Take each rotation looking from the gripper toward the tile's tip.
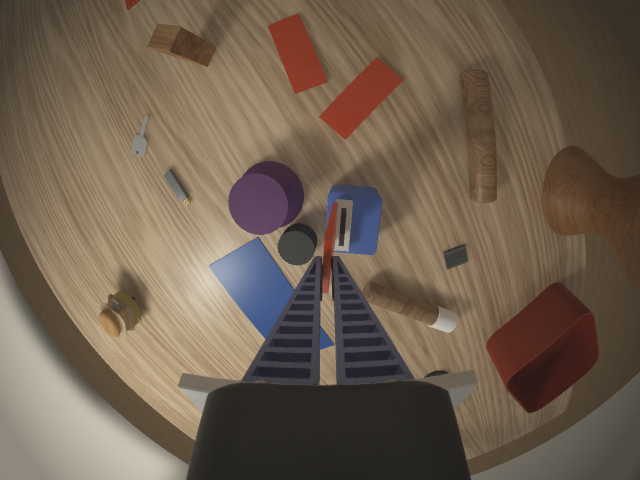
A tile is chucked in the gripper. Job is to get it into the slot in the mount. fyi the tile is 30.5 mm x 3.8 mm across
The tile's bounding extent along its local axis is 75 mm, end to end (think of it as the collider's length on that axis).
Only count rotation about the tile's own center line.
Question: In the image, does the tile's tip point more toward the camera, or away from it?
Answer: away
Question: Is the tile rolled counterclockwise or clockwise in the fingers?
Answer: clockwise
